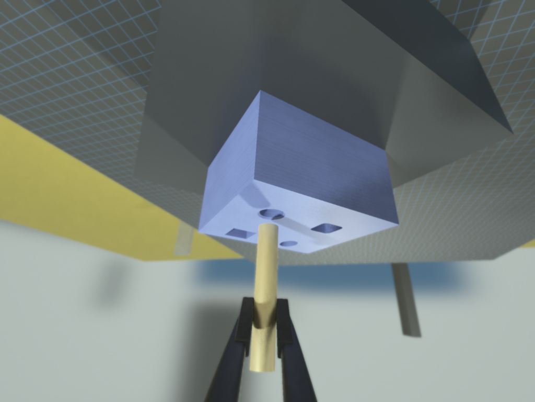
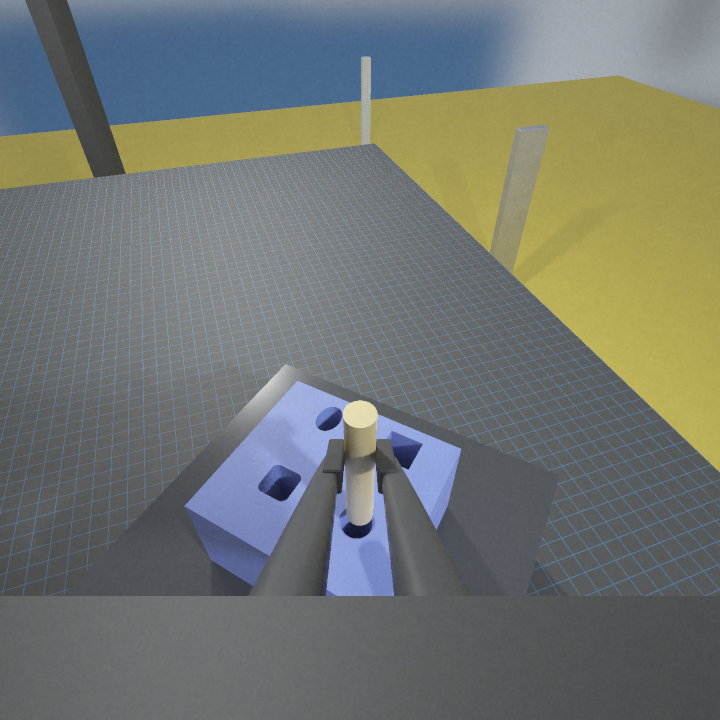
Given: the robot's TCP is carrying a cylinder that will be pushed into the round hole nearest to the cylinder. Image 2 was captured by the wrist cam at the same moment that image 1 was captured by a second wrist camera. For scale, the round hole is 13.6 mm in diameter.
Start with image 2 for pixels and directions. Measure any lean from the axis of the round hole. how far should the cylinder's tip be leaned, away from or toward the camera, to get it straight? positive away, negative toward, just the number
-2°
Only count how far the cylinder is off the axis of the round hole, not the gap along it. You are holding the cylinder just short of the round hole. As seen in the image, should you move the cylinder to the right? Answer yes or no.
No
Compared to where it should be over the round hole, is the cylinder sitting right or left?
right
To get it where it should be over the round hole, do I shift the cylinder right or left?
left
